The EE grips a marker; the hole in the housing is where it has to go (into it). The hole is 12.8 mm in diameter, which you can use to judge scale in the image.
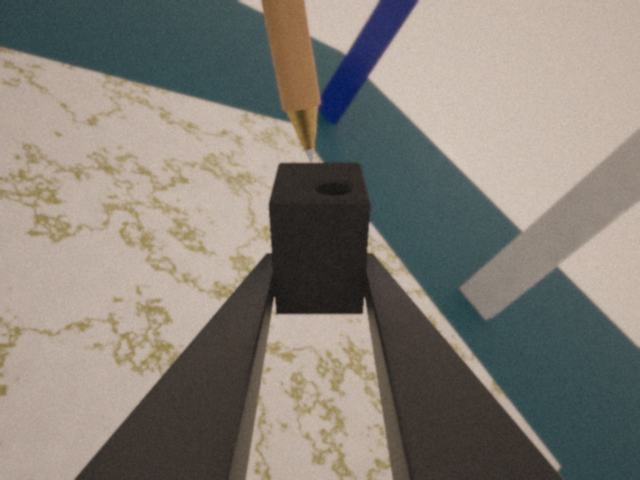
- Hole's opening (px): (333, 186)
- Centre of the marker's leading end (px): (311, 161)
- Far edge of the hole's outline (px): (333, 179)
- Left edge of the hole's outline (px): (315, 186)
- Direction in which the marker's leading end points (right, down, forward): [0.16, 0.88, 0.45]
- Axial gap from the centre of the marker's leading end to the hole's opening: 11.5 mm
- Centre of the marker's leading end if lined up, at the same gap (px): (334, 155)
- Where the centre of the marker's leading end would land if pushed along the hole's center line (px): (311, 193)
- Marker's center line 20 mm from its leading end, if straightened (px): (310, 97)
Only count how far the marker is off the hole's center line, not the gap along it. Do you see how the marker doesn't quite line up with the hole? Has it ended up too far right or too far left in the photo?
It's ended up too far left.
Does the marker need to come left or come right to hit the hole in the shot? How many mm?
Right, 7.5 mm
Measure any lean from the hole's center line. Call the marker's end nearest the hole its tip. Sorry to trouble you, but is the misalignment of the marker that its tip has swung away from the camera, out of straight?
No
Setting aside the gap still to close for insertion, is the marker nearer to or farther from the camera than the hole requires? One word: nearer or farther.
nearer
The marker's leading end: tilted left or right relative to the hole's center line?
Right
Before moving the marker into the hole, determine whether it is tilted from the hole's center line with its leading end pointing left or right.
Right
